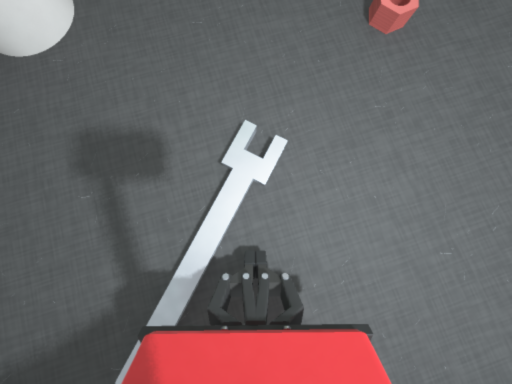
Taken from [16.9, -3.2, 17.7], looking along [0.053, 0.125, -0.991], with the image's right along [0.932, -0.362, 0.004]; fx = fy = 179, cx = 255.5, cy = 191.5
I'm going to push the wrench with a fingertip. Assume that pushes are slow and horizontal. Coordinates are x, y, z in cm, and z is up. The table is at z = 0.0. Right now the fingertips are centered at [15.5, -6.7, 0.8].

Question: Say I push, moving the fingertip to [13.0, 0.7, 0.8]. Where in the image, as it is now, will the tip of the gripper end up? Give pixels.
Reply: [202, 192]

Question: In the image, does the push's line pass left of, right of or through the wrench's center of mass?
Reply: Right of it

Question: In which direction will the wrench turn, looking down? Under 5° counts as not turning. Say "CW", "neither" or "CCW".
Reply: CCW
